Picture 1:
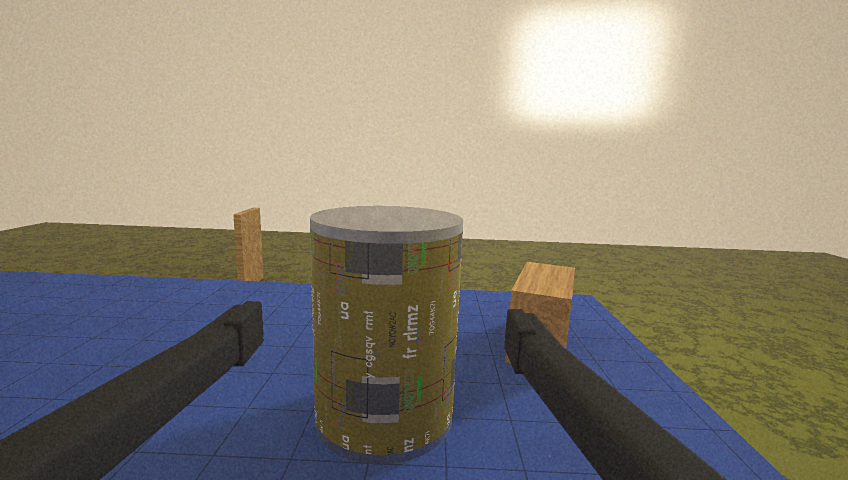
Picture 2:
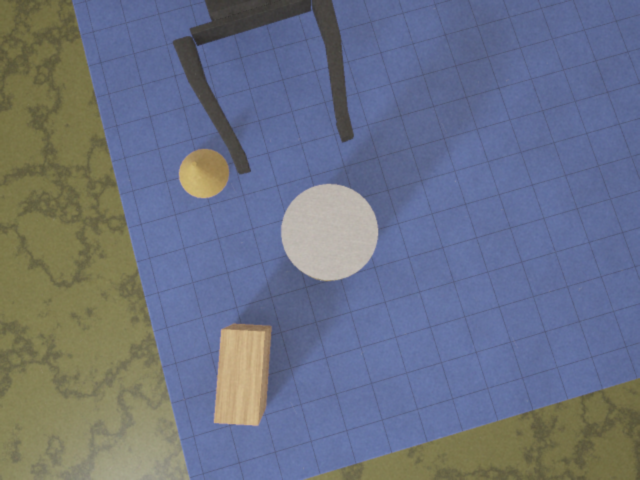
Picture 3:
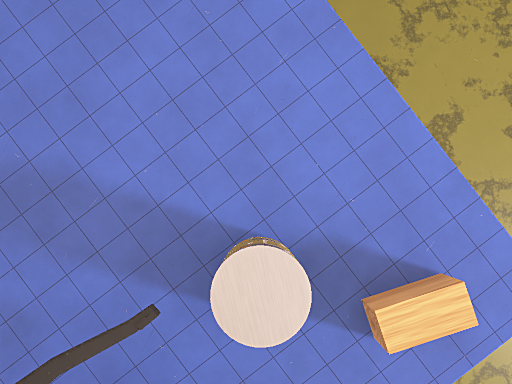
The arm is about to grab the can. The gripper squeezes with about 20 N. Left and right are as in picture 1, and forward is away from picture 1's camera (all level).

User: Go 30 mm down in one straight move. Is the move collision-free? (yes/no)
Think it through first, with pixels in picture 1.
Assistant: Path of the gripper's tip: (384, 325) to (383, 404)
Height above the table: 85 mm to 55 mm
Nothing is in the way.
Answer: yes
